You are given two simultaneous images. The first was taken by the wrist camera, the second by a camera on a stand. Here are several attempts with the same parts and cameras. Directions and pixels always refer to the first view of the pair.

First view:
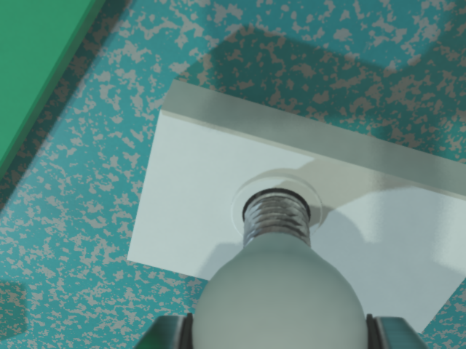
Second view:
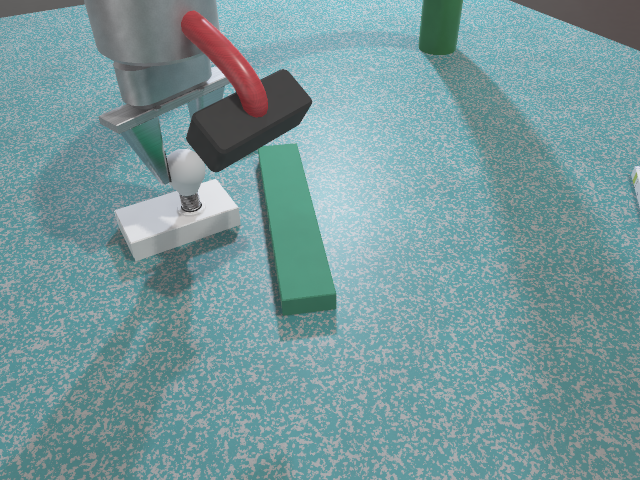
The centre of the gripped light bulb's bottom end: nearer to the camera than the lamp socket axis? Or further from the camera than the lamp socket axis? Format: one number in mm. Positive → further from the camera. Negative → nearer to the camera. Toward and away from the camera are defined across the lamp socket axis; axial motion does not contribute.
0.0
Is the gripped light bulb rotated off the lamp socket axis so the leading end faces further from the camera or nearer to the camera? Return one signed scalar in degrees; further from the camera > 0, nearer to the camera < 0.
0
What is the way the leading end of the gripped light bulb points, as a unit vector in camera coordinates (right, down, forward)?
[0.06, -0.55, 0.83]

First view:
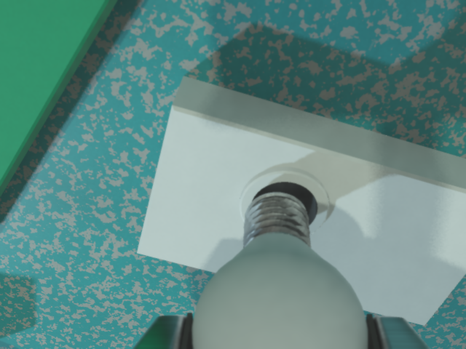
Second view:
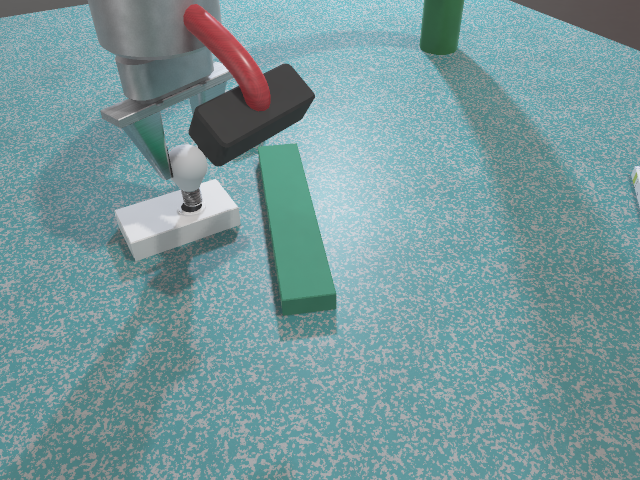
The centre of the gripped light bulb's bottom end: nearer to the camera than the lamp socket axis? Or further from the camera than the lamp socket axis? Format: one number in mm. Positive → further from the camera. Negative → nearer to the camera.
-0.5
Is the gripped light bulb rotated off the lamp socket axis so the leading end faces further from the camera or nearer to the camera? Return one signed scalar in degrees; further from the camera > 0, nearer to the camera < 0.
0
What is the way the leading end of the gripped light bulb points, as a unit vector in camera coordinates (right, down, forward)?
[0.06, -0.55, 0.83]

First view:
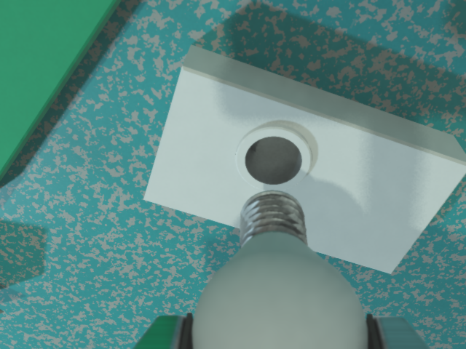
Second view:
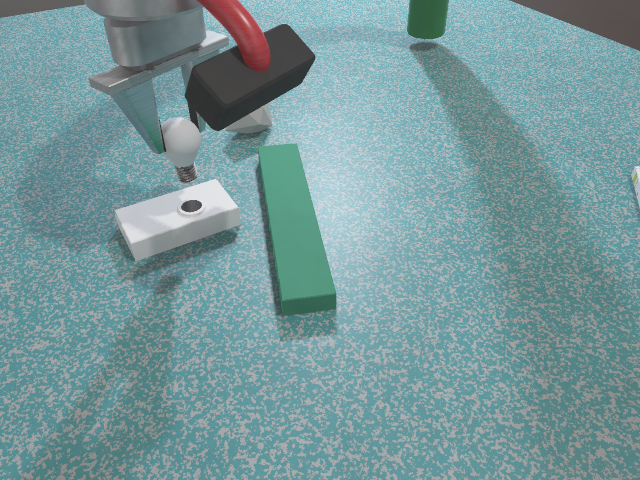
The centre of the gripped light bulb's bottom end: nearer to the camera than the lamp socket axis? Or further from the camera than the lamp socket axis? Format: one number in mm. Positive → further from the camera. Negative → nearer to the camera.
-1.8
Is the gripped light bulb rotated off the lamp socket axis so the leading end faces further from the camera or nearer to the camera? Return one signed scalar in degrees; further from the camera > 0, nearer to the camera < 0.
-1
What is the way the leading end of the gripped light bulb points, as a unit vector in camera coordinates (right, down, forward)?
[0.03, -0.57, 0.82]

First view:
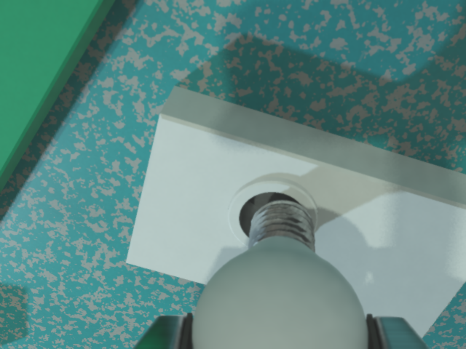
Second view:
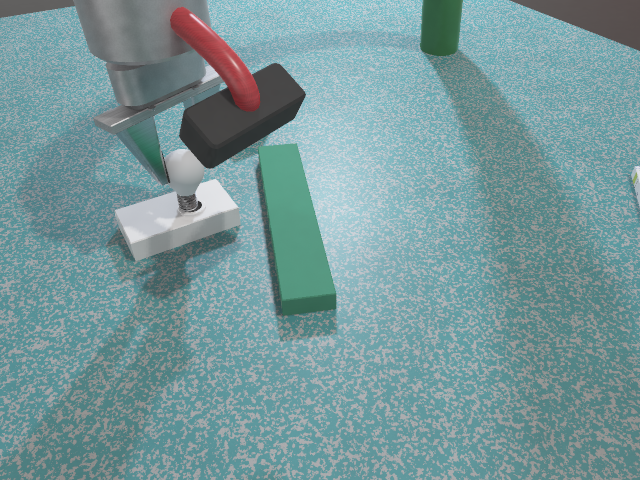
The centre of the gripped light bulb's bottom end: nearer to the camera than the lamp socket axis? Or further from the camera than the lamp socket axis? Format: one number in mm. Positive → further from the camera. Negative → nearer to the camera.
0.6
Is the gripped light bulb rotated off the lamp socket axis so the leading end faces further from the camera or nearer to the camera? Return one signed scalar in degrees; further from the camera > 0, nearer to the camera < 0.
2
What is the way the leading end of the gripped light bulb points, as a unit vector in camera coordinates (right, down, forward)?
[0.11, -0.48, 0.87]

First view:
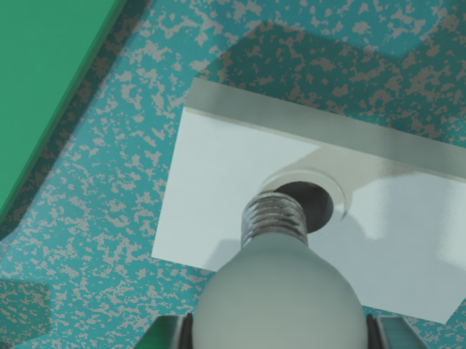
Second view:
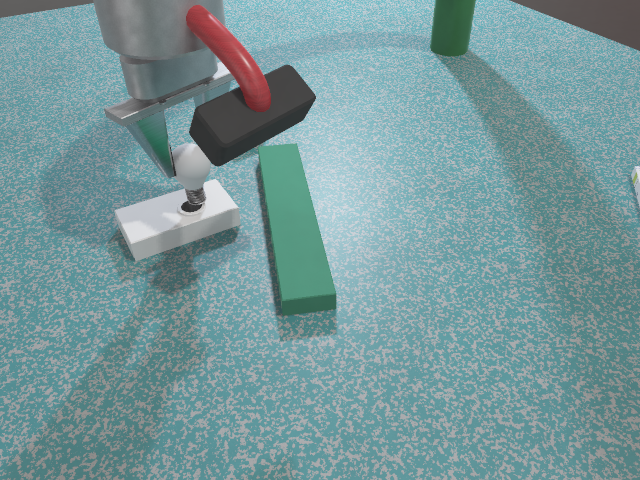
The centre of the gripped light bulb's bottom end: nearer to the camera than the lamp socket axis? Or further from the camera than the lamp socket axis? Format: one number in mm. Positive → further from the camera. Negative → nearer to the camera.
0.1
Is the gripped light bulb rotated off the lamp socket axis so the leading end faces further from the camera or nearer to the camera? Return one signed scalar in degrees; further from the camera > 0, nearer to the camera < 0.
0
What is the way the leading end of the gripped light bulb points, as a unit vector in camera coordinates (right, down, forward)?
[0.04, -0.55, 0.84]
